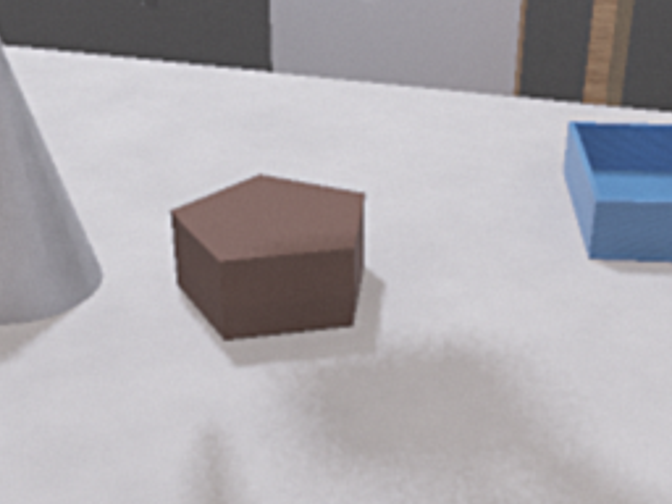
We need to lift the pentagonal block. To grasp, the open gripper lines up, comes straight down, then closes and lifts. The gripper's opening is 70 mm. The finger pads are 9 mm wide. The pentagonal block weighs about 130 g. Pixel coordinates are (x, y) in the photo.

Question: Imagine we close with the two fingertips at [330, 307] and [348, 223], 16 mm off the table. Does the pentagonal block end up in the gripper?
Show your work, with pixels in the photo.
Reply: Way in: clear.
The fingers overlap it by 18 mm from their tips.
Width at the pads: 56 mm
Once gripped, the pads press on it about 20° from head-on.
Weight: about 130 g
Center of mass: [275, 253], 27 mm horizontally from the middle of where it's gripped
The pads can hold that.
Answer: Yes.
